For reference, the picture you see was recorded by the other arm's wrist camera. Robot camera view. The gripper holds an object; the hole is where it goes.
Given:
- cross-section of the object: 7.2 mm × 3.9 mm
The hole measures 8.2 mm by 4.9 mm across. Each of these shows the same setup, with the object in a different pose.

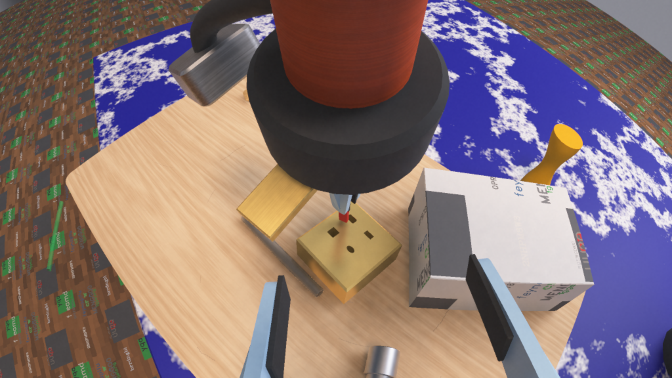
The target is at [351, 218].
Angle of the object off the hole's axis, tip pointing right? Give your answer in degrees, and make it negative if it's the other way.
+2
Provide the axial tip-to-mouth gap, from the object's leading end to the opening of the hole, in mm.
3

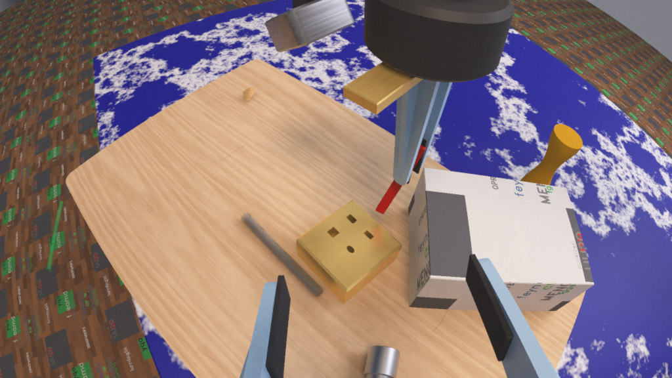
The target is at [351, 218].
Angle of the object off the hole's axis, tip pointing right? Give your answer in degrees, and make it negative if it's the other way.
-12
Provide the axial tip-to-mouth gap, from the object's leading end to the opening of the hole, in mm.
11

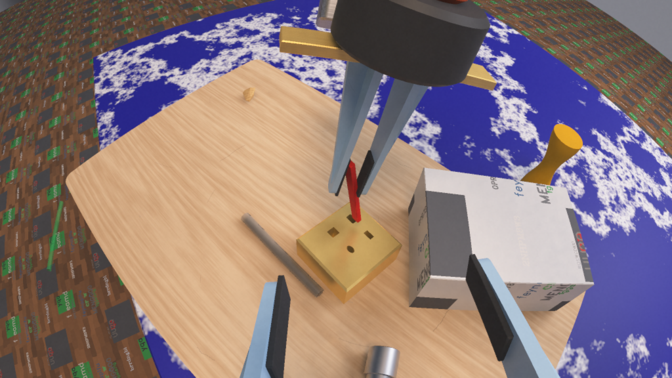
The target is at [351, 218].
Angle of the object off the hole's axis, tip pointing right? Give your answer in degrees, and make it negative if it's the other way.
+9
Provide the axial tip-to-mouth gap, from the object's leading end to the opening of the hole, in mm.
9

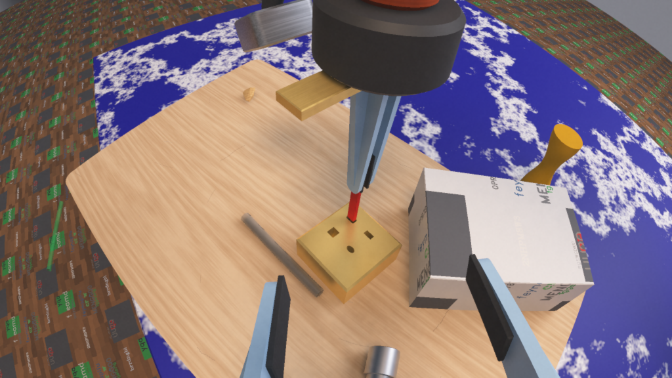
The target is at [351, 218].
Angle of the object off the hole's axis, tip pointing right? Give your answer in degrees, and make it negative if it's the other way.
0
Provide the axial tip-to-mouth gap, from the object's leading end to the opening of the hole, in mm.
2

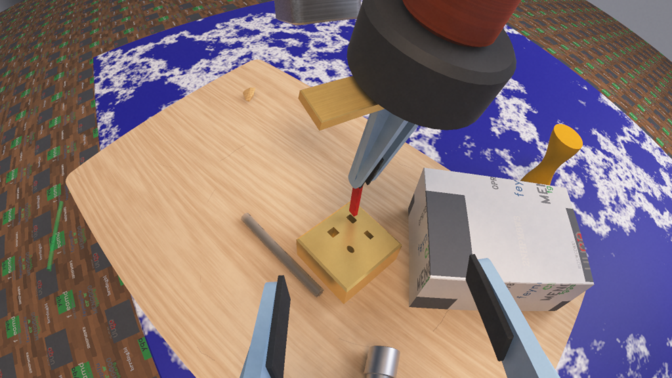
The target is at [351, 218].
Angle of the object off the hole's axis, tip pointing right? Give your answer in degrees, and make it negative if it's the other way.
0
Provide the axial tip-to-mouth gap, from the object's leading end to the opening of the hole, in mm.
6

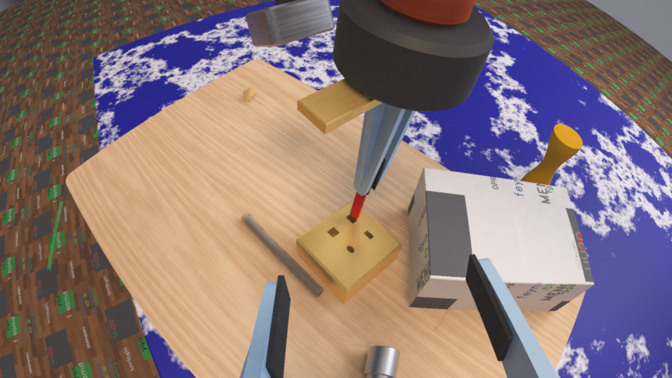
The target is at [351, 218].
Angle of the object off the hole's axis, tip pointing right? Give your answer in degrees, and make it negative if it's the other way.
-4
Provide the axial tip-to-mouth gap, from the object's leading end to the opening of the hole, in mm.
2

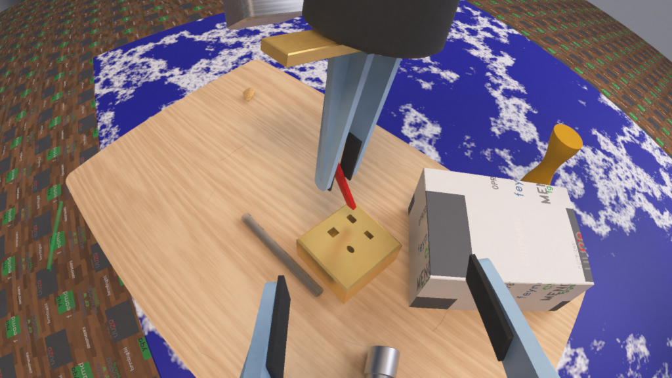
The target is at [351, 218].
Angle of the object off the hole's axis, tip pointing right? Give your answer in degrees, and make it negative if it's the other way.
+16
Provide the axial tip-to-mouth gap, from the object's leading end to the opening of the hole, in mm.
18

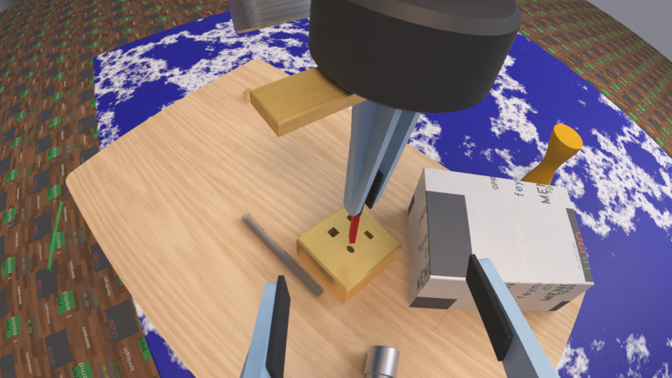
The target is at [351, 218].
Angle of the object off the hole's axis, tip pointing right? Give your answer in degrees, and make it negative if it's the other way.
0
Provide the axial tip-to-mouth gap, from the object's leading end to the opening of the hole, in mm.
26
